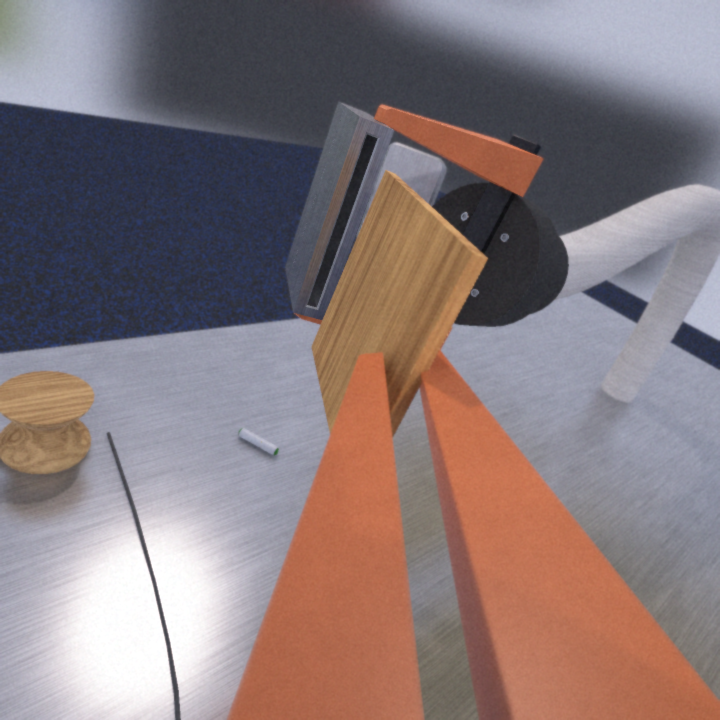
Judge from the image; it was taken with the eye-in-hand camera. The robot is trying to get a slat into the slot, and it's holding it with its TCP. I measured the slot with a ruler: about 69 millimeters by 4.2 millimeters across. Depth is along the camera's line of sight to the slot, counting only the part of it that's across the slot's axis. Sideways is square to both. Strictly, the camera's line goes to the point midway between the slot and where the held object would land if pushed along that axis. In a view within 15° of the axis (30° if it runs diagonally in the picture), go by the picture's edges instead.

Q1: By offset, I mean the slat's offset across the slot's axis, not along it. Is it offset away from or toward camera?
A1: Away
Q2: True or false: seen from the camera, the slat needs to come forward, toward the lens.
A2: True
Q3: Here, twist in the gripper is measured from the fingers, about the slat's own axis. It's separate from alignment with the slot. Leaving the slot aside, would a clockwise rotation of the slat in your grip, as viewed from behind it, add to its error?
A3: Yes
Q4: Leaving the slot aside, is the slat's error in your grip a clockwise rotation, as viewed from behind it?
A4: Yes
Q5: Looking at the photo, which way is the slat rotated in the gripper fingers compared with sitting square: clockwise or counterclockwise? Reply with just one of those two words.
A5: clockwise
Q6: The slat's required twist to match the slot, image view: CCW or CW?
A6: CCW
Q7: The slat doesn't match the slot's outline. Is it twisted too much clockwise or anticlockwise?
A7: clockwise
